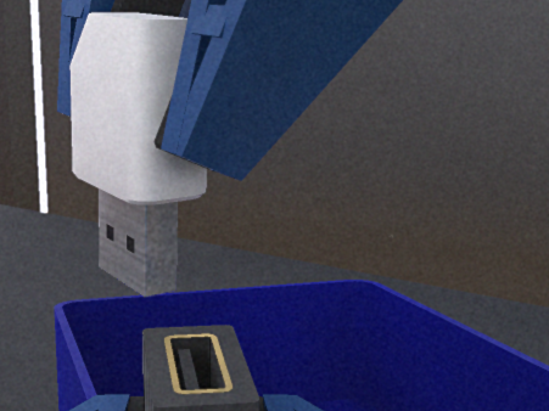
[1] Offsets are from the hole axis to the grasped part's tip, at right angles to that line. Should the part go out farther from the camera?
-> No
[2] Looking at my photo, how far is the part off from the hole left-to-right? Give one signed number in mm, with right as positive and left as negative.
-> -6.8 mm
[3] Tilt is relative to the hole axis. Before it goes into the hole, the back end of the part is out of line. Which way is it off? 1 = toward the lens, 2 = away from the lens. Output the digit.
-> 2
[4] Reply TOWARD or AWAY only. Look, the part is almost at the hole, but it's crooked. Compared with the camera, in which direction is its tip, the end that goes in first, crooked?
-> TOWARD
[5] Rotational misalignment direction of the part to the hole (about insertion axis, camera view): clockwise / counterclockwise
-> counterclockwise
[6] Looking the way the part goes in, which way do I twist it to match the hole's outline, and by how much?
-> Clockwise, 26°
